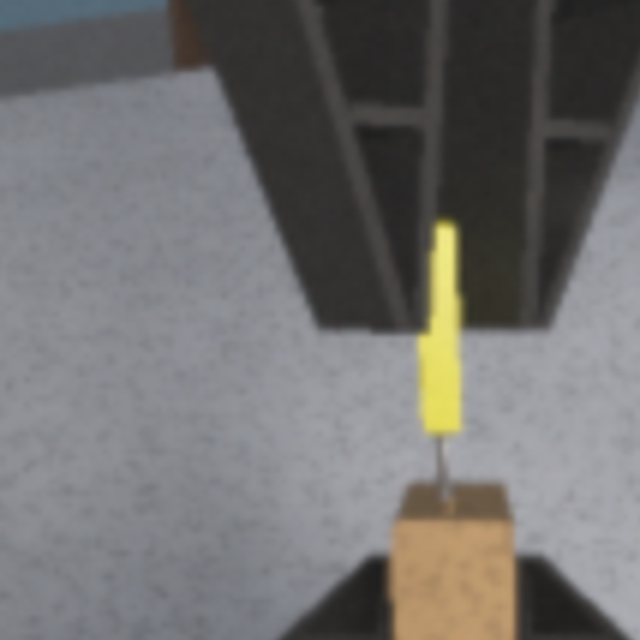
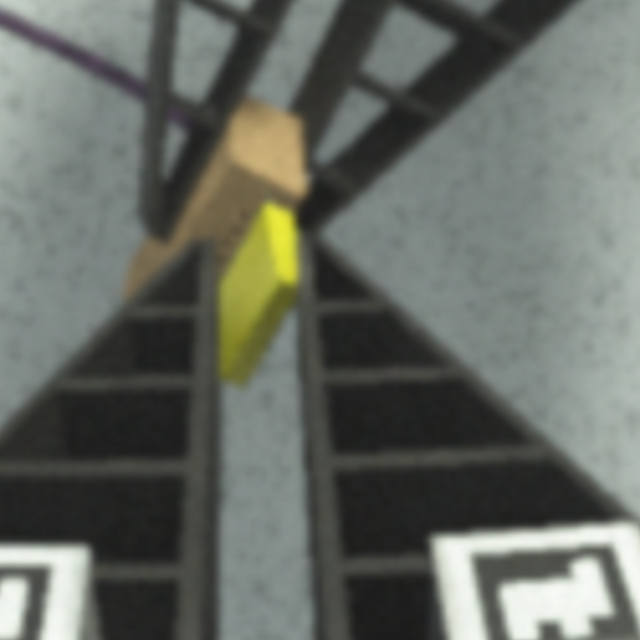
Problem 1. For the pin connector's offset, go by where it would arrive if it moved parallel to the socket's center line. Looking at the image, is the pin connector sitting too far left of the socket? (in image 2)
No
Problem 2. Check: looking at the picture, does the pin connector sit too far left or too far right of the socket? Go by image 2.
Too far right
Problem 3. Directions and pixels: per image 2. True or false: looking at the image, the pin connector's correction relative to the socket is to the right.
False
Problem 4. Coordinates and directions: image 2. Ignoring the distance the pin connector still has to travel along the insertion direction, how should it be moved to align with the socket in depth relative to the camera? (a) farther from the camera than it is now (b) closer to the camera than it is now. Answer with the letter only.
a
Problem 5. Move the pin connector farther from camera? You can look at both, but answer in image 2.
Yes
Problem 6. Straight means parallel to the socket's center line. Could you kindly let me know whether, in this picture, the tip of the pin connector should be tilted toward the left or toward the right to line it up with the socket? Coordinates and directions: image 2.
The tip should be tilted toward the right.
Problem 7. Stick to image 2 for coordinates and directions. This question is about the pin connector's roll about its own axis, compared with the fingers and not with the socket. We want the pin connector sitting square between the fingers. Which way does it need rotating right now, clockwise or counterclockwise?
It needs rotating counterclockwise, by 28°.
